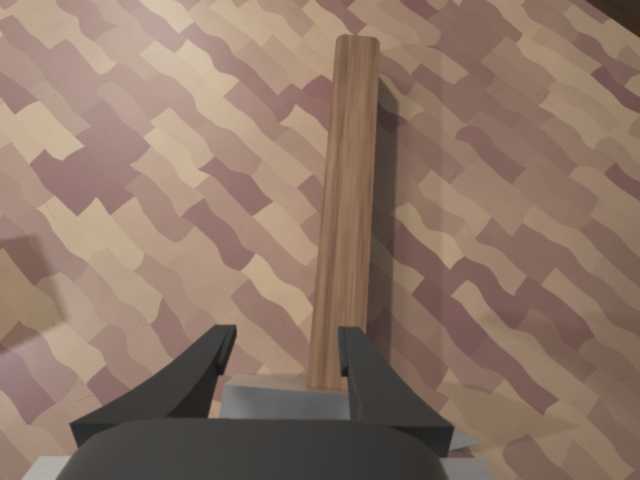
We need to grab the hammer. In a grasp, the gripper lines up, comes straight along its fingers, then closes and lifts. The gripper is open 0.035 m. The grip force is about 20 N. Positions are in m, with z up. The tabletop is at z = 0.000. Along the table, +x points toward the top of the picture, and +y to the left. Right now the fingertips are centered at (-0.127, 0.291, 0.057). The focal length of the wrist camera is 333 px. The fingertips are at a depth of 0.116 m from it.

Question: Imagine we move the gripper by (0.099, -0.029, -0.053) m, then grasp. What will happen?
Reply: It swings in the fingers, since they grip too far from its center of mass.

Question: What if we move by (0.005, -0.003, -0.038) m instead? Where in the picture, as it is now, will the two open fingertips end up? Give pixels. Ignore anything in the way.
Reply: (263, 314) and (338, 315)

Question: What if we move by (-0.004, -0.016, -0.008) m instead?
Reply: (285, 339) and (379, 340)

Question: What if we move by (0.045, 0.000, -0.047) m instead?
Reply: (262, 234) and (329, 235)
